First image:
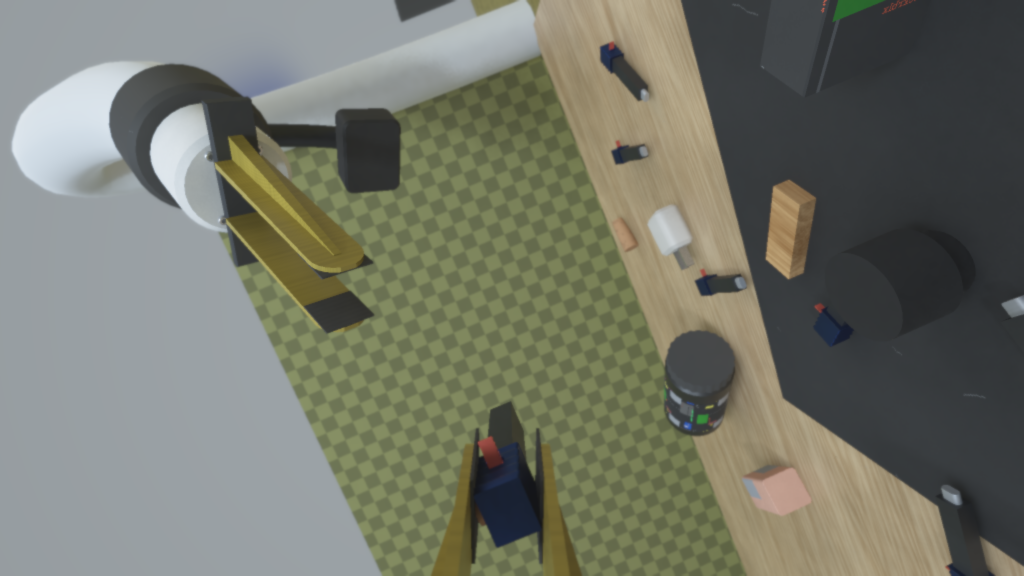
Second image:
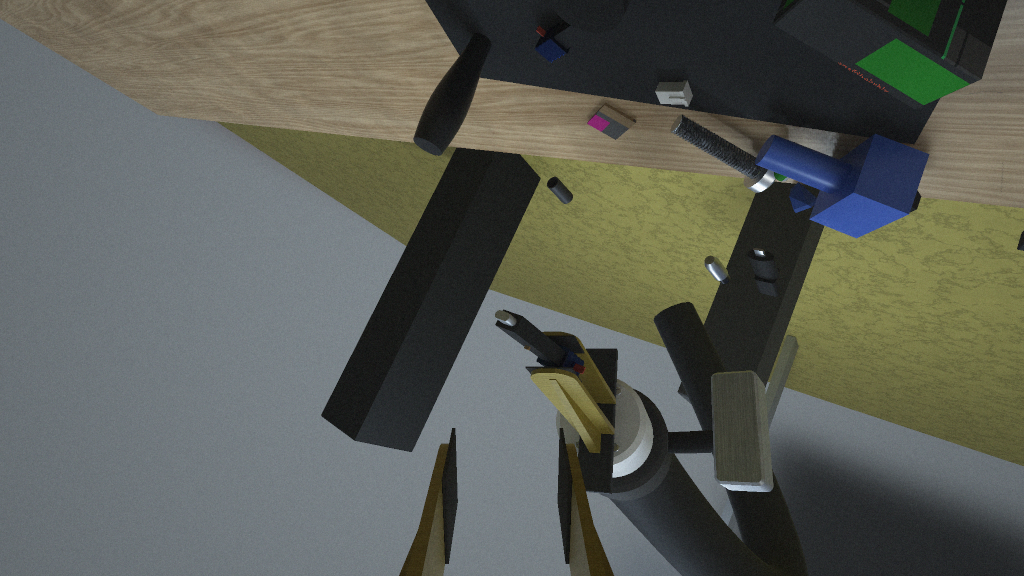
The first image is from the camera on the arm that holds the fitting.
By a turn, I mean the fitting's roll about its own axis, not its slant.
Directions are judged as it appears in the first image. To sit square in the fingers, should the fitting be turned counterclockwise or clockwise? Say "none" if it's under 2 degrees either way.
clockwise
